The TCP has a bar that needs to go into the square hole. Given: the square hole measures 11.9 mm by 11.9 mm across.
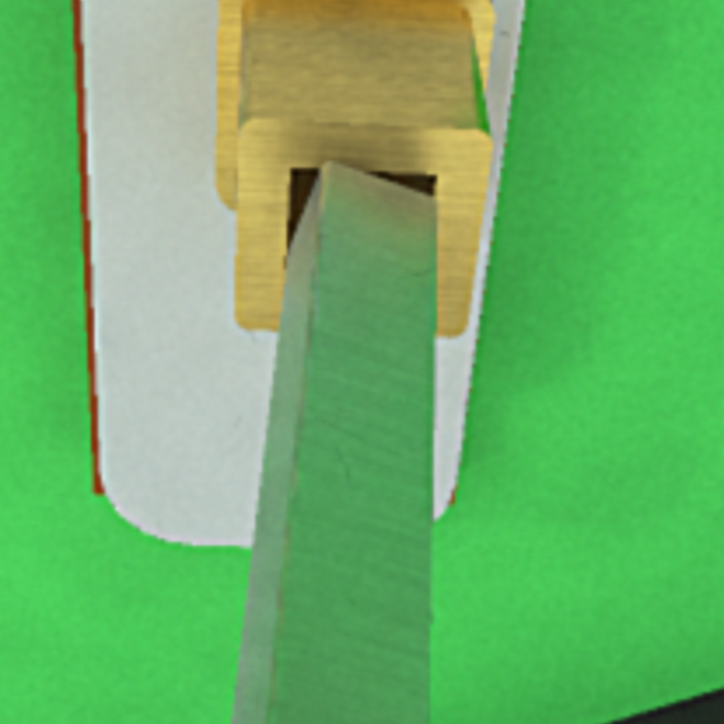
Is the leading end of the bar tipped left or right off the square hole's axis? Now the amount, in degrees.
4° right
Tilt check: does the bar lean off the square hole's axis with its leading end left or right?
Right
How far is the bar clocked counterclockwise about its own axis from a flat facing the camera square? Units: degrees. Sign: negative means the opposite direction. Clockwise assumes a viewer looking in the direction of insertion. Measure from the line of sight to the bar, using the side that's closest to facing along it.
-17
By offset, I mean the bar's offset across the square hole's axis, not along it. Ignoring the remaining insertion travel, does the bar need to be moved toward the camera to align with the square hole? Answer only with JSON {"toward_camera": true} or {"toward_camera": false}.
{"toward_camera": false}
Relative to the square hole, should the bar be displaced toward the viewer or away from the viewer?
Away from the viewer
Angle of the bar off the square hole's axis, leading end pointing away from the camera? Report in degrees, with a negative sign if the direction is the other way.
1
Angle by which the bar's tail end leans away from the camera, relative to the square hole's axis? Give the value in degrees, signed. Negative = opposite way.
-1
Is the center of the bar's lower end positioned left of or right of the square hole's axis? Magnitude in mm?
0.3 mm right
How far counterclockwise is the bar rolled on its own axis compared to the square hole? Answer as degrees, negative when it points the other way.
-16
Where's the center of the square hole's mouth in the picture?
x=358, y=234
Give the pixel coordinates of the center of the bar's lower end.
x=362, y=229
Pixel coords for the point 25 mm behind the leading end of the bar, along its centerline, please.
x=348, y=419
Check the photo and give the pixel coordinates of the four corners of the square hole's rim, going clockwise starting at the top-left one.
x=290, y=167, x=437, y=174, x=423, y=297, x=284, y=291
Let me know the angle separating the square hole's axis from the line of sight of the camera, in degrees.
33
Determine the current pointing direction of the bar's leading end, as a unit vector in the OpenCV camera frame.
[0.03, -0.71, 0.70]
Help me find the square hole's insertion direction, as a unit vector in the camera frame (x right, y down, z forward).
[-0.05, -0.71, 0.70]
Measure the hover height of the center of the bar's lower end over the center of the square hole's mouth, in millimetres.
0.6
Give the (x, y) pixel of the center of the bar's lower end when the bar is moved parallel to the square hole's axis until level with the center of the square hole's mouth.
x=362, y=225
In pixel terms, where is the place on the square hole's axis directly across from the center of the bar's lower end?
x=359, y=238
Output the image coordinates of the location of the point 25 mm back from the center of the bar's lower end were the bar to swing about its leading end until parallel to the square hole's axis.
x=375, y=420
